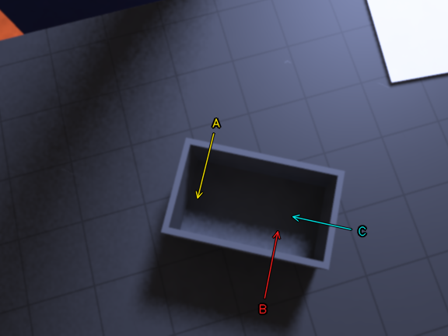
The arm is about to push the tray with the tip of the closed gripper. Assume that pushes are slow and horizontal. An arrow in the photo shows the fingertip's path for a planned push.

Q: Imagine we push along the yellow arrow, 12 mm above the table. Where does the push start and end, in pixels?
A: From (213, 133) to (197, 198)

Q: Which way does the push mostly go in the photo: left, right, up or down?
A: down

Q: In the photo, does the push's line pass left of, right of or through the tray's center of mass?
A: Left of it

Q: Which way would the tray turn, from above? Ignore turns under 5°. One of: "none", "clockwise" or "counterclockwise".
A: counterclockwise
